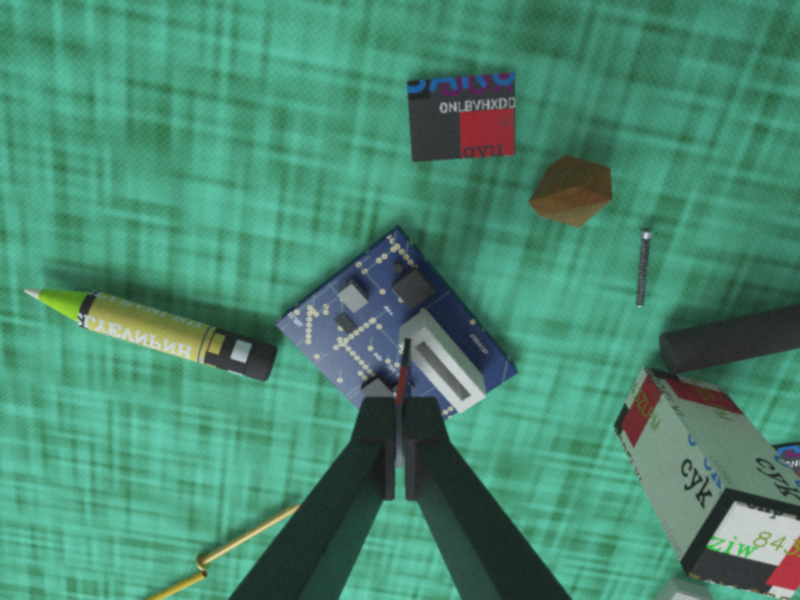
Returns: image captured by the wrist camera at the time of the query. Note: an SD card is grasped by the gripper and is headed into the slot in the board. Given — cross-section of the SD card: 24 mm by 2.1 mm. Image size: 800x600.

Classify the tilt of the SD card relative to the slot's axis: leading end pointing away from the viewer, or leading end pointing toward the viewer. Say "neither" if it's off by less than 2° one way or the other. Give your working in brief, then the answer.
If it were straight, the SD card would be seen about 30° from end-on
It's seen about 37° from end-on
Its tail end leans 37 - 30 = 7° away from the viewer, so its leading end points toward the viewer
Answer: Toward
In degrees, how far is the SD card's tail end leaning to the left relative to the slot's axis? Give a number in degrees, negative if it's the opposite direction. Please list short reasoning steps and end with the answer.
Leading end at [408, 368]
30 mm back along its center line: [399, 432]
If it were straight, that would be at [406, 422]
The difference has a component of 7.5 px to the left
At about 3.57 px/mm, that's 7.5 / 3.57 = 2.1 mm
Its tail end leans asin(2.1 / 30) = 4° that way, so its leading end points to the right
Answer: 4
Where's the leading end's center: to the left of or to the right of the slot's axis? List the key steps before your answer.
Leading end at [408, 368], slot at [443, 371]
Gap along the axis ≈ 1.7 mm
Pushed straight in, it lands at [408, 365]
Its miss has a component of 35.0 px to the left
Scale that way ≈ 3.07 px/mm
Offset = 35.0 / 3.07 = 11.4 mm
Answer: Left
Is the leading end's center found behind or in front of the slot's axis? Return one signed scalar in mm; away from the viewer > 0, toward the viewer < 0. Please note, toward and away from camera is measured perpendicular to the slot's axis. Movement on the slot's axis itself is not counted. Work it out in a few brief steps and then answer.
Leading end at [408, 368], slot at [443, 371]
Gap along the axis ≈ 1.7 mm
Pushed straight in, it lands at [408, 365]
Its miss has a component of 6.6 px toward the viewer
Scale that way ≈ 2.68 px/mm
Offset = 6.6 / 2.68 = 2.5 mm
Answer: -2.5
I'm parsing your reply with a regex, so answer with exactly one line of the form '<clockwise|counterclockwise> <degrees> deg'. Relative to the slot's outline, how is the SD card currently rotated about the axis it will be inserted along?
clockwise 39 deg
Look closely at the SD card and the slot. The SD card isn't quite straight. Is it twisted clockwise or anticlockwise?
clockwise
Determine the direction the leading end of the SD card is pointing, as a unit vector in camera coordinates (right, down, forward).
[0.09, -0.51, 0.86]
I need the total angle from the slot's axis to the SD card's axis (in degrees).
8°
